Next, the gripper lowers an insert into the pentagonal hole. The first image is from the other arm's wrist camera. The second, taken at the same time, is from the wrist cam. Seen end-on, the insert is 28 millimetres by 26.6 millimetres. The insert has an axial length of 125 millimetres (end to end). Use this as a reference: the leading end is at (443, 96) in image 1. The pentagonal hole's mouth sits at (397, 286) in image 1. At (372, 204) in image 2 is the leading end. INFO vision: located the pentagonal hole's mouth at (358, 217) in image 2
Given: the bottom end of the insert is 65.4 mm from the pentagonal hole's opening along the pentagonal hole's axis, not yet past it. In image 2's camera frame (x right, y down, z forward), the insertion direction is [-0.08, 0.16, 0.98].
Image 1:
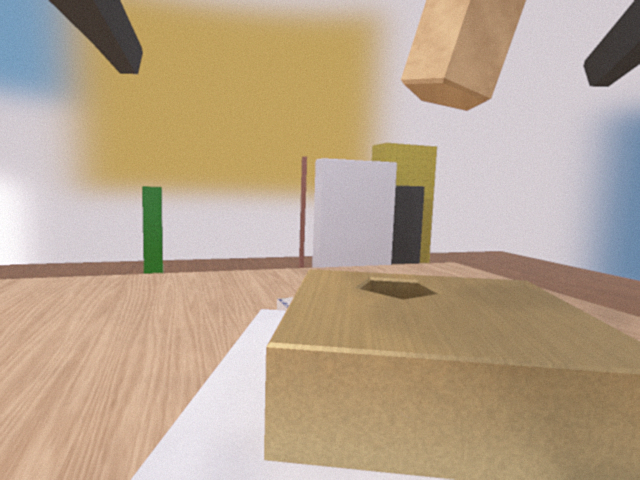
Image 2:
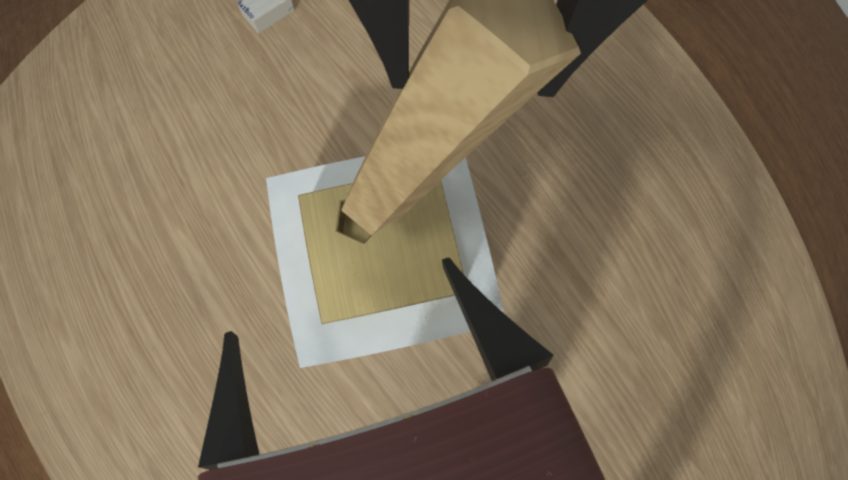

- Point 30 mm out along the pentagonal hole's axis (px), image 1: (402, 205)
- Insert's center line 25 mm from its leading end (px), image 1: (470, 16)
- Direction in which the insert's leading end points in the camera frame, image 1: [-0.29, 0.95, 0.13]
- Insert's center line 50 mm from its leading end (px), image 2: (403, 161)
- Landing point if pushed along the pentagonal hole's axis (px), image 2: (377, 230)
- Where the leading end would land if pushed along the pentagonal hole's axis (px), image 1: (429, 295)
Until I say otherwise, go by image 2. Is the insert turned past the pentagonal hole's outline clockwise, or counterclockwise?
clockwise
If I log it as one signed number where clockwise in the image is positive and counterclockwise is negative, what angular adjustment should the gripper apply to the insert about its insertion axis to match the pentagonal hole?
-14°
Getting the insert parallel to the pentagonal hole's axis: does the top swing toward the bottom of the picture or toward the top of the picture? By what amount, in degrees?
Down, 4°
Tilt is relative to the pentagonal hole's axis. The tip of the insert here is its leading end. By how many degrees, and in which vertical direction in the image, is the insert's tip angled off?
4° down
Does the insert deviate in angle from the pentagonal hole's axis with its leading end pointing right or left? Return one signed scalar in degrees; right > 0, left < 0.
-15
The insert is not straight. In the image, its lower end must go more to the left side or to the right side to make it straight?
right
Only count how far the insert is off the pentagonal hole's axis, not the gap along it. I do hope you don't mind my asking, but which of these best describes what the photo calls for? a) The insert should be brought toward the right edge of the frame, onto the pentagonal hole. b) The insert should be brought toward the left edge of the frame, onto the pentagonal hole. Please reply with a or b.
b
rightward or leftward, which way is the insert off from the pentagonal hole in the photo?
rightward
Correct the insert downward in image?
No
